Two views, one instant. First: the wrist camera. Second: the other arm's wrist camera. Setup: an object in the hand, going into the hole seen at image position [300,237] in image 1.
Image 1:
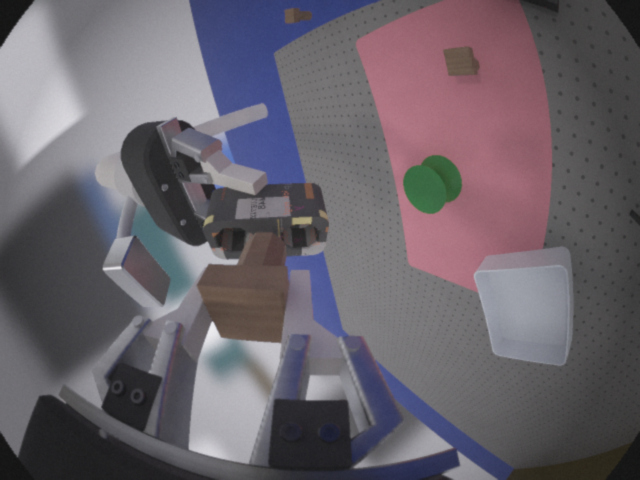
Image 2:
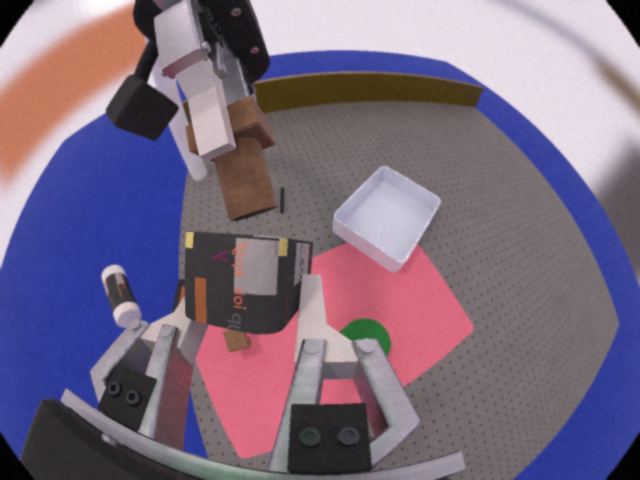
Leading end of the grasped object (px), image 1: x=266, y=249
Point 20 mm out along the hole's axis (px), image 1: x=304, y=269
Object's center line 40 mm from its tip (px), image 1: x=248, y=311
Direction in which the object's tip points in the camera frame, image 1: [-0.01, -0.54, 0.84]
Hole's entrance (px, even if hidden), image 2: x=274, y=239
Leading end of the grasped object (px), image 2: x=254, y=213
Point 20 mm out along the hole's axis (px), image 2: x=277, y=198
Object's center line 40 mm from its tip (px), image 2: x=232, y=129
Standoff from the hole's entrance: 9.7 mm
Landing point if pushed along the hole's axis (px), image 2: x=252, y=237
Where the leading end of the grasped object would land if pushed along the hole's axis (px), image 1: x=266, y=234
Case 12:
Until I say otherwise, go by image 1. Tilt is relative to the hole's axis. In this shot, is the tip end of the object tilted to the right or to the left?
It's tilted to the right.
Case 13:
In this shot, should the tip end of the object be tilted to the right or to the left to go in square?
It should be tilted to the left.
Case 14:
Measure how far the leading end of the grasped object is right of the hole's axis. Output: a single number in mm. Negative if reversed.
-18.2
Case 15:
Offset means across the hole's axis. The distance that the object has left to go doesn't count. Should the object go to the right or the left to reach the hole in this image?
The right
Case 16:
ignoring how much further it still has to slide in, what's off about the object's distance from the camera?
it's too close
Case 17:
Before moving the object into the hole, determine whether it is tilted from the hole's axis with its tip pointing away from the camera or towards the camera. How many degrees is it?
Away, 20.1°
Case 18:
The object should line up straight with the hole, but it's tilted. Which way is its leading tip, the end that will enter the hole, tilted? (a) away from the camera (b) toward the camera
a
